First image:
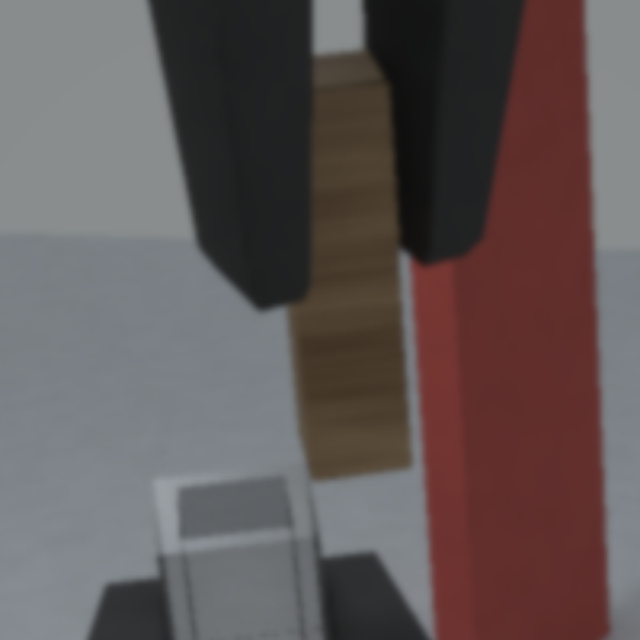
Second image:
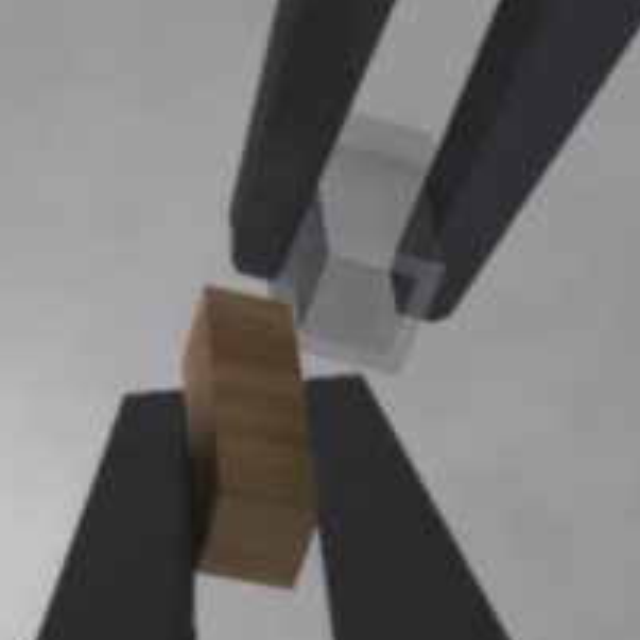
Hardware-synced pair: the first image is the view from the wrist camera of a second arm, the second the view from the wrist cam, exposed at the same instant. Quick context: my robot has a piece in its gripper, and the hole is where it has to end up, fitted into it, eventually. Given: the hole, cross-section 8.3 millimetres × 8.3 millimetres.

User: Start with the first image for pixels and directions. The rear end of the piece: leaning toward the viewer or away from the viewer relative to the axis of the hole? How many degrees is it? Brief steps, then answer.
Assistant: If it were straight, the piece would be seen about 63° from end-on
It's seen about 61° from end-on
Its rear end leans 63 - 61 = 2° toward the viewer, so its tip points away from the viewer
=> 2° toward
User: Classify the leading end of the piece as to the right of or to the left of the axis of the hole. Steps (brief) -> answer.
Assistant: Tip at [354, 453], hole at [233, 506]
Gap along the axis ≈ 0.7 mm
Pushed straight in, it lands at [355, 461]
Its miss has a component of 125.4 px to the right
Scale that way ≈ 13.24 px/mm
Offset = 125.4 / 13.24 = 9.5 mm
=> Right
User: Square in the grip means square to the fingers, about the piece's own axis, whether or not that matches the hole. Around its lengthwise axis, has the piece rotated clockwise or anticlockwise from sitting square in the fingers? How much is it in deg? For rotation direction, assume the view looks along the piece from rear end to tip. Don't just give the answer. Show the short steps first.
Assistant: Across its tip, its midline runs from [304, 460] to [404, 446]
Square in the fingers, that would run from [310, 467] to [398, 439]
So it's rolled about 19° clockwise
=> 19° clockwise
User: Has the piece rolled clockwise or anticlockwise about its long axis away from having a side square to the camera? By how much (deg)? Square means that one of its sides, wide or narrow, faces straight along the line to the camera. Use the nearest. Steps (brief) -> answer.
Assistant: Across its tip, its midline runs from [304, 460] to [404, 446]
Square to the camera, that would run from [304, 457] to [404, 449]
So it's rolled about 7° anticlockwise
=> 7° anticlockwise
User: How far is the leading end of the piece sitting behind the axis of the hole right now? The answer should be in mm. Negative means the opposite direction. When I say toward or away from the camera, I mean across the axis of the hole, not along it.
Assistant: 5.3
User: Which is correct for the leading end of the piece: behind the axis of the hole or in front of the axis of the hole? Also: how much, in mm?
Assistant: 5.3 mm behind
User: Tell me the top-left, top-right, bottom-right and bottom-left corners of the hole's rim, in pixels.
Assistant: [176, 487], [284, 474], [293, 526], [180, 540]
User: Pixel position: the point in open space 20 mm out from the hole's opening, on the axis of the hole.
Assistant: [204, 255]
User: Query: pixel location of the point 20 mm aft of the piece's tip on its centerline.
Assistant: [335, 210]
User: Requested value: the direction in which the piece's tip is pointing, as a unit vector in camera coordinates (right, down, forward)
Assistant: [0.07, 0.87, 0.48]
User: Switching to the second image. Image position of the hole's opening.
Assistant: [359, 305]
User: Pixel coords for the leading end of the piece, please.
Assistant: [236, 330]
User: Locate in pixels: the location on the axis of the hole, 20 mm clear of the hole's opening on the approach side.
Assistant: [384, 439]
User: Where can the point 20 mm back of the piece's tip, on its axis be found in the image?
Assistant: [249, 460]
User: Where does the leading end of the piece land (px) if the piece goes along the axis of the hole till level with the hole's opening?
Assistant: [235, 326]
